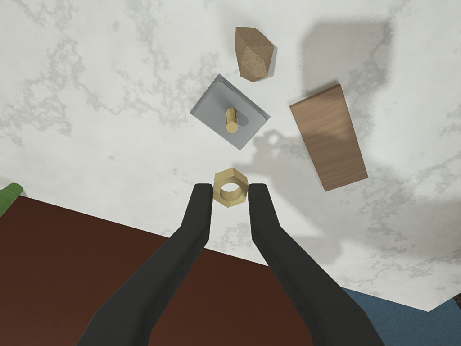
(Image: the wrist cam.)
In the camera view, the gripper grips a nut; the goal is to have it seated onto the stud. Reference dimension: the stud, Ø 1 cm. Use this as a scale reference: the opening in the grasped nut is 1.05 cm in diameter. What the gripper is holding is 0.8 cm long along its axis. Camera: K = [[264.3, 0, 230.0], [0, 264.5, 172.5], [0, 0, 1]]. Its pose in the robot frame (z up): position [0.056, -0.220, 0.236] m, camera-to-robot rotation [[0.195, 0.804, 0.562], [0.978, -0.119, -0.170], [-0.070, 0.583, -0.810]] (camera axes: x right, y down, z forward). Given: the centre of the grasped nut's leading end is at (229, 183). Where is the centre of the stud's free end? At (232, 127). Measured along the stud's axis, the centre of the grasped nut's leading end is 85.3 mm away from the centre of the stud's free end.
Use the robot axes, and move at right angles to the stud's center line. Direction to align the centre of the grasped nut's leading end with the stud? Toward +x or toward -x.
+x
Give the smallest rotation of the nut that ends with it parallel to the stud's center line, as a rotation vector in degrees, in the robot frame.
[3, 1, 0]
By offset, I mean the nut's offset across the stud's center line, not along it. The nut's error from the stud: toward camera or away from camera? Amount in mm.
Toward camera, 3.3 mm.
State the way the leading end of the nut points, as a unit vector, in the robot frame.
[0.08, -0.14, -0.99]
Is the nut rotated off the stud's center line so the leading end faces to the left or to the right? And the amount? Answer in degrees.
Left, 3 degrees
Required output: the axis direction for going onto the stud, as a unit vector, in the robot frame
[0.07, -0.08, -0.99]
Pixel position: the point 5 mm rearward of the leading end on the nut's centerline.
(230, 188)
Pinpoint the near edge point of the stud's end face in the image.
(232, 121)
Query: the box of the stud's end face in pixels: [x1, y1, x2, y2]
[226, 121, 238, 133]
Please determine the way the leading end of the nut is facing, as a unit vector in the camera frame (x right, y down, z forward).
[-0.06, -0.49, 0.87]
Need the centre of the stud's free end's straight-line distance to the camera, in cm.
21.1 cm
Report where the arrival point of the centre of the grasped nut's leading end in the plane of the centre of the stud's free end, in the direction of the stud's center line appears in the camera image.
(229, 123)
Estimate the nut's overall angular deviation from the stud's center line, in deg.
3 degrees
